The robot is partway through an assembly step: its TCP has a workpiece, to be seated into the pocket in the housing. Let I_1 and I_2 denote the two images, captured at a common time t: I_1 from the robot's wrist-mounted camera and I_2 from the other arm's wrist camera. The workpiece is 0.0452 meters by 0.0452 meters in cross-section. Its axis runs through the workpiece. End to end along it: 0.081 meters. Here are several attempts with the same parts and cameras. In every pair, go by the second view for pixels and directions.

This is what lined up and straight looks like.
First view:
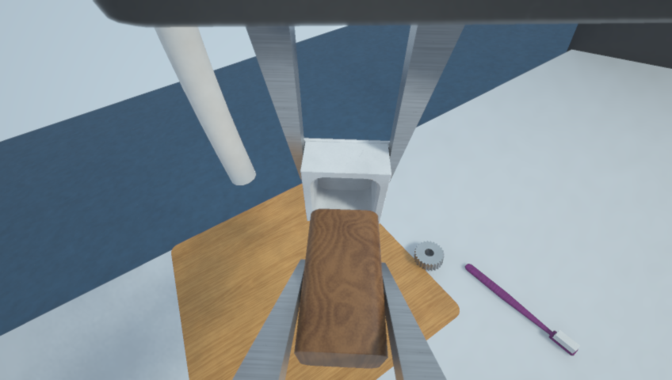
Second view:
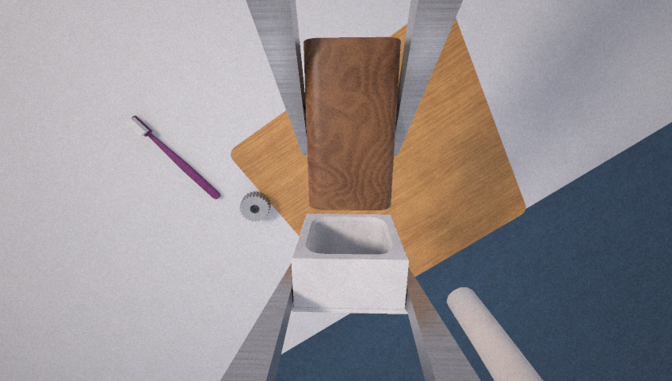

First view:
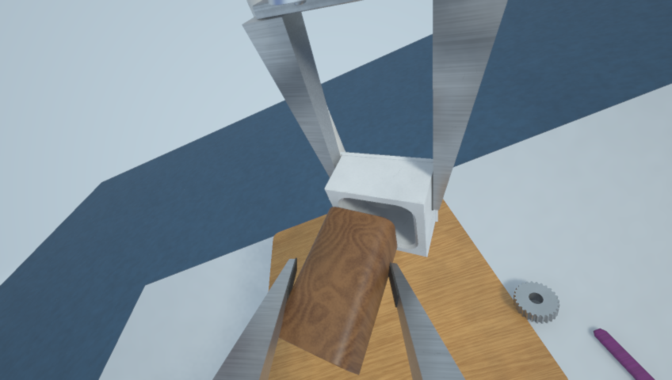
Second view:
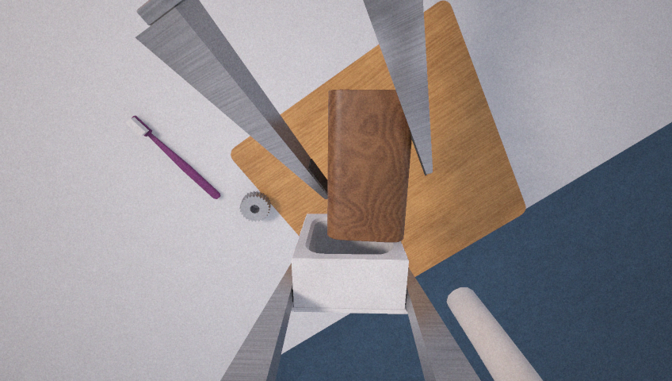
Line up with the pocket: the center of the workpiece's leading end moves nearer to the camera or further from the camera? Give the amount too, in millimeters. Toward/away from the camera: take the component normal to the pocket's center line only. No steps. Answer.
nearer, 6 mm
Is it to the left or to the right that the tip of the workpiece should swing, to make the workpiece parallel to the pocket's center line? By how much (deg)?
right, 1°
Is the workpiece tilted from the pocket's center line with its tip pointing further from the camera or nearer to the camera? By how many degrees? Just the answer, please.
nearer, 3°
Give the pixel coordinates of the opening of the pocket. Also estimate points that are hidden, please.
[348, 232]
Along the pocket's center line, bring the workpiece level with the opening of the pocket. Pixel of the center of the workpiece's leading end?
[364, 229]

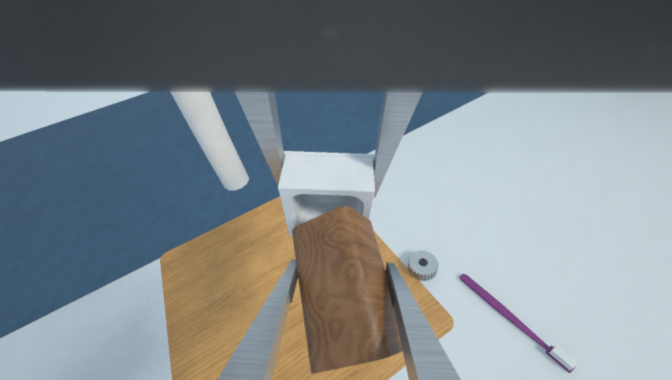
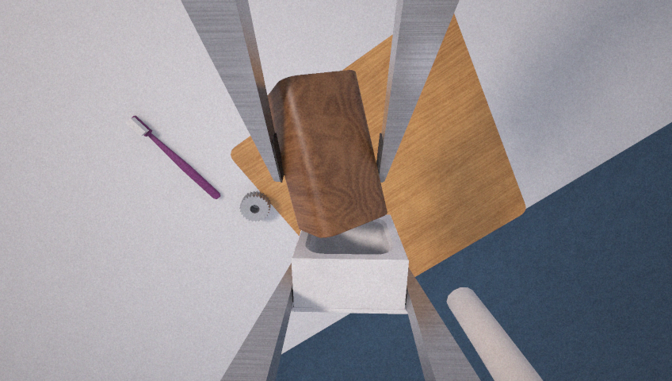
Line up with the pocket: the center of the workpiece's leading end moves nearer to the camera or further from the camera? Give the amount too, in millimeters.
further, 3 mm
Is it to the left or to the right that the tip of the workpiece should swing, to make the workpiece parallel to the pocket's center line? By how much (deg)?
left, 14°
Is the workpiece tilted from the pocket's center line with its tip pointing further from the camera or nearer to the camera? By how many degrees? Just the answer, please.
nearer, 9°
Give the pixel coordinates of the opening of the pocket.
[348, 232]
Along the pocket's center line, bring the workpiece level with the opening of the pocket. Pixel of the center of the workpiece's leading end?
[341, 234]

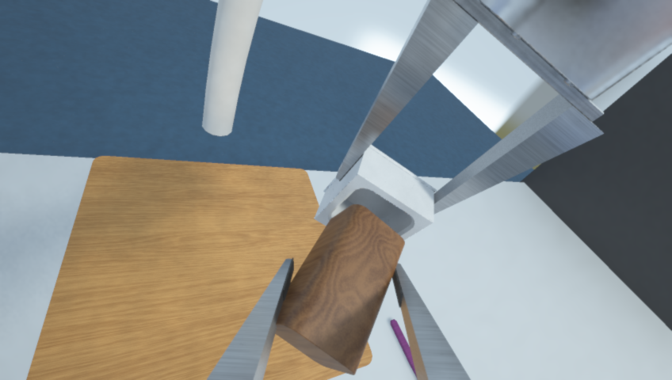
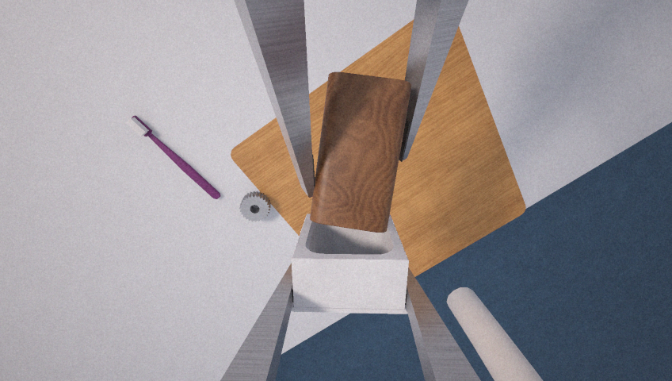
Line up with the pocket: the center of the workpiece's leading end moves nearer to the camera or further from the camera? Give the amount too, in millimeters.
nearer, 3 mm
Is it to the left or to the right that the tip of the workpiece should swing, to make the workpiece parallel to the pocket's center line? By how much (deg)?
right, 8°
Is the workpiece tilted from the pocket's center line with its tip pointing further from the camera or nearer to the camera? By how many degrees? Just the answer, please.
nearer, 10°
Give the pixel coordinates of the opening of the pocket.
[348, 232]
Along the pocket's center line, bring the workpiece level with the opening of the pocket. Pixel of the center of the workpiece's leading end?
[348, 230]
